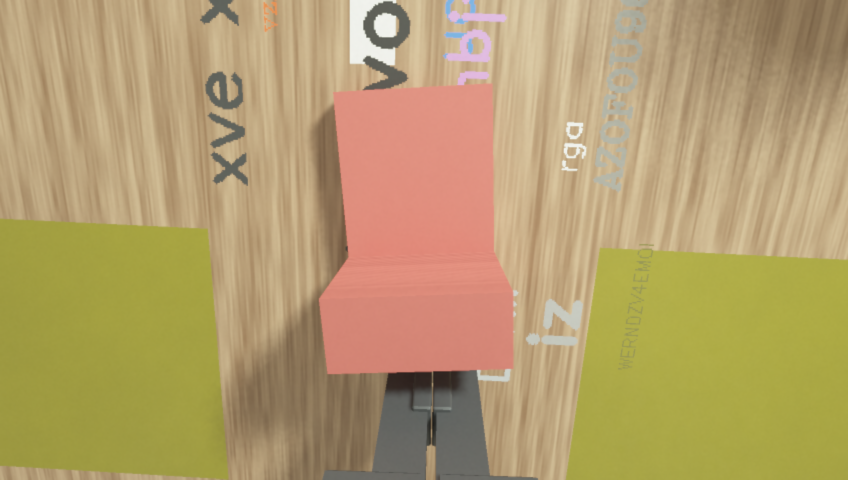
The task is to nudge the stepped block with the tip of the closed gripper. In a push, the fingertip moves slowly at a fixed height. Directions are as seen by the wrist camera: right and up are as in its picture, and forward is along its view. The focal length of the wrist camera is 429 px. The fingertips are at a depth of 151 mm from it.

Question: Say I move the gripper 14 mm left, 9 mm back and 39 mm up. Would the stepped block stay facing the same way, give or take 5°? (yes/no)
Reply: no
